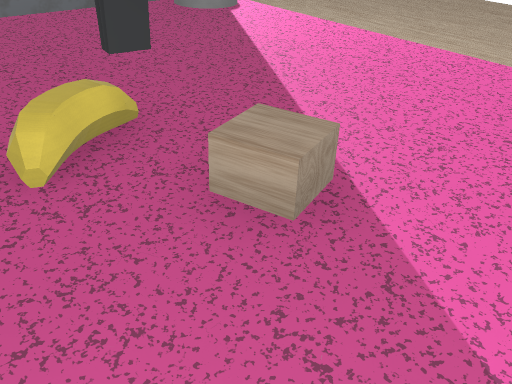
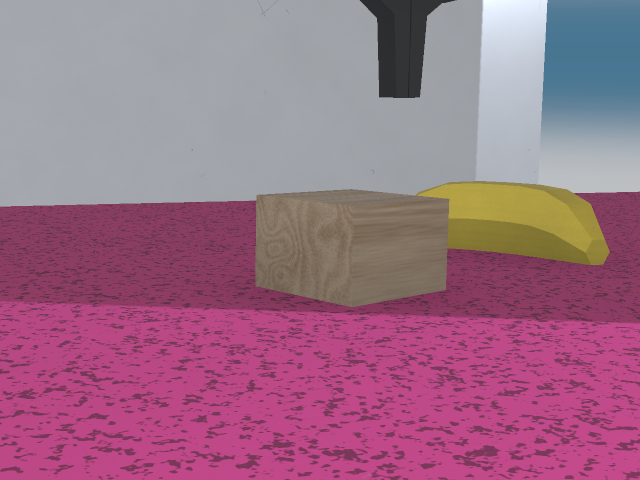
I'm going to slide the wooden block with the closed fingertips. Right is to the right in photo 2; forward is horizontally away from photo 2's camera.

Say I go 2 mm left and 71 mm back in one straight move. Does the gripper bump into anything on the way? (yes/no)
no
